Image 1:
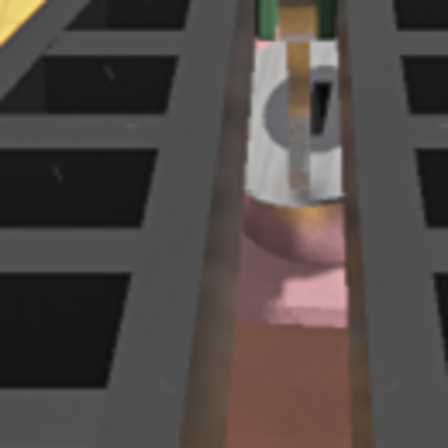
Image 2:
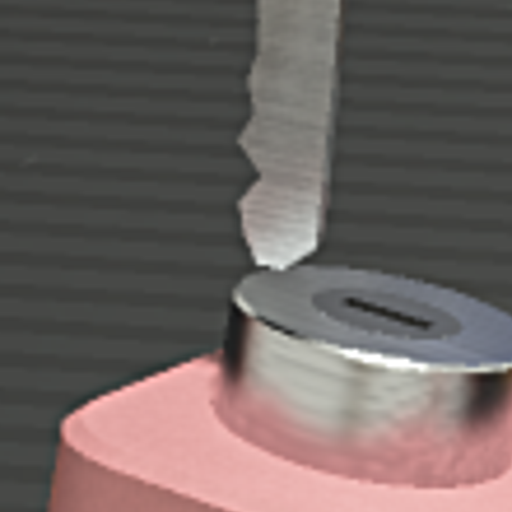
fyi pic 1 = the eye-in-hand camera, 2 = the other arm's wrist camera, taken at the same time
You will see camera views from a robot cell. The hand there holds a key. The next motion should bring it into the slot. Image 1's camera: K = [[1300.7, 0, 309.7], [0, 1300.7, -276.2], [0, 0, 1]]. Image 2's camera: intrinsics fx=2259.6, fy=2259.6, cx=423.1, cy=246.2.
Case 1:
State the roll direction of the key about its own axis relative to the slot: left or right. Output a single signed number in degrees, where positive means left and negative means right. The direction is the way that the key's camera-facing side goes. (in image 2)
-10
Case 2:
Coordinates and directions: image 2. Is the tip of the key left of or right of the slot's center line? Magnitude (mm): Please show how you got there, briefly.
Leading end at (274, 261), slot at (387, 313)
Gap along the axis ≈ 1.7 mm
Pushed straight in, it lands at (271, 278)
Its miss has a component of 120.6 px left
Scale that way ≈ 10.19 px/mm
Offset = 120.6 / 10.19 = 11.8 mm
=> Left, 11.8 mm
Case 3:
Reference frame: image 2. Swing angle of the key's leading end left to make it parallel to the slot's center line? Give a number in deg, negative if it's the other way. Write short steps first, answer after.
Leading end at (274, 261)
20 mm back along its center line: (291, 71)
If it were straight, that would be at (310, 65)
The difference has a component of 16.9 px left
At about 10.42 px/mm, that's 16.9 / 10.42 = 1.6 mm
Its rear end leans asin(1.6 / 20) = 5° that way, so its leading end points right
=> +5
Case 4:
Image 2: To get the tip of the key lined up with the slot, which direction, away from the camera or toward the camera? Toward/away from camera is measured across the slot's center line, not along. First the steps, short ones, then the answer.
Image 2: leading end at (274, 261), slot at (387, 313)
Image 1: leading end at (299, 180), slot at (317, 108)
Let g be the gap along the axis, d the offset away from image 2's camera, and s the offset to the right in image 2
s ≈ -11.8 mm
In image 2 it looks 2.9 mm out along the axis: 0.96 g + 0.27 d + 0.01 s = 2.9
In image 1 it looks -4.4 mm across the axis (right is positive): -1.0 d - 0.03 s = -4.4
Solving: g = 1.8 mm, d = 4.8 mm
=> Toward
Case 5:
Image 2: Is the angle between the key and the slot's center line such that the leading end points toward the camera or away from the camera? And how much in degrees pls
Away, 10°
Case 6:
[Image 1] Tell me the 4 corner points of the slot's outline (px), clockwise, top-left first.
(313, 81), (333, 81), (322, 136), (300, 136)
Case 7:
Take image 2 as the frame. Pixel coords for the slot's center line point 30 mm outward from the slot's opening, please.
(447, 12)
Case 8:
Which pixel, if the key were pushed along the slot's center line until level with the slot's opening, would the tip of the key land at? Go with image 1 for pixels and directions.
(302, 188)
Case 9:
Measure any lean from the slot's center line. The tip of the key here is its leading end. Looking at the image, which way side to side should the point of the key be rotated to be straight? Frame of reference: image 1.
Right
